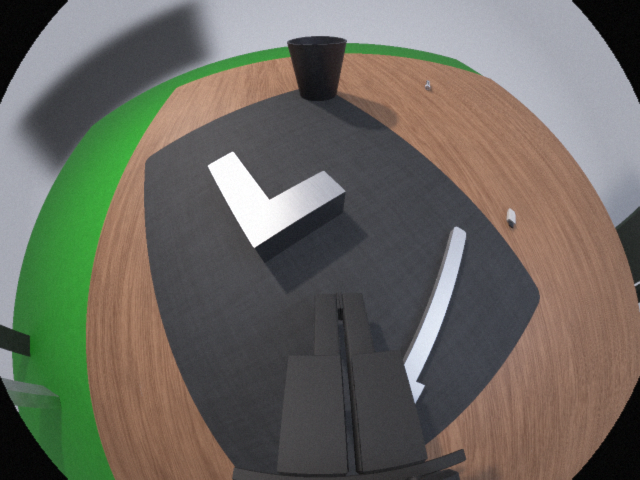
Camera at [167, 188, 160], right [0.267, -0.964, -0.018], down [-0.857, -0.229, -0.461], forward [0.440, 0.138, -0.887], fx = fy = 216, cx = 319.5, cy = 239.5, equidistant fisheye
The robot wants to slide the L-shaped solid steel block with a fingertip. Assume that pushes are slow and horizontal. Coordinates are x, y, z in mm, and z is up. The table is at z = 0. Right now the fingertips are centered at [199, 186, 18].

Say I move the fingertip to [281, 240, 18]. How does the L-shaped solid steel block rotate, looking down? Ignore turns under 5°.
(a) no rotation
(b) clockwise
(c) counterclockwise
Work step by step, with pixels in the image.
The push goes from [338, 298] to [300, 189].
In the image, it goes mostly up.
The center of mass is at [264, 202].
The push's line passes right of the center of mass.
Pushing up, right of the center of mass, turns it counterclockwise.
Answer: c
